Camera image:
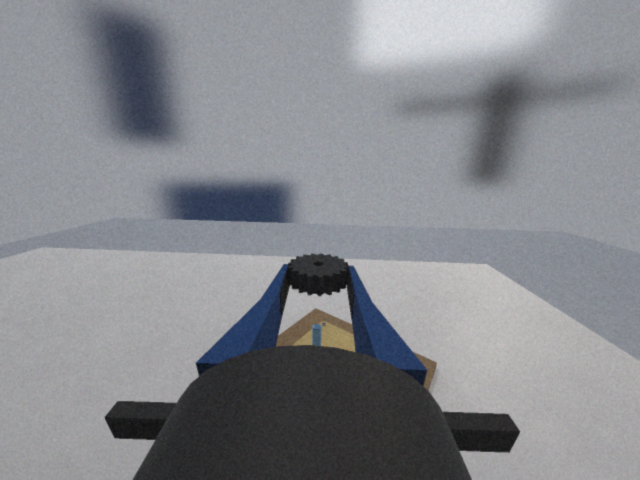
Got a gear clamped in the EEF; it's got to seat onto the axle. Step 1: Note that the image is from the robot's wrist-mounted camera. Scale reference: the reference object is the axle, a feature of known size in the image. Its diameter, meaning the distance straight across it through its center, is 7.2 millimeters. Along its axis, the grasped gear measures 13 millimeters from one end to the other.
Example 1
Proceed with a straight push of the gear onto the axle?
Yes. It's lined up and straight, so slide it straight on.

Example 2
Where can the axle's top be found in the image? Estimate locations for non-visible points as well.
(317, 326)

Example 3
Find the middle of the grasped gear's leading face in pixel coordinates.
(318, 280)

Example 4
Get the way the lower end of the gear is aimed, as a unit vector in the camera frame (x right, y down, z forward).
[-0.02, 0.96, 0.29]

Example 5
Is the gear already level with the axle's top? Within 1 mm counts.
no

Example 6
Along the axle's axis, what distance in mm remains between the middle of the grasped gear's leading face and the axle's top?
38.1 mm

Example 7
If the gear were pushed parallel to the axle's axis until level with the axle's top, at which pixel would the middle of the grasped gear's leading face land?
(317, 326)

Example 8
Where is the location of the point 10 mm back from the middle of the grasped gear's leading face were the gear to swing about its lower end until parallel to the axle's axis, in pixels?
(318, 267)
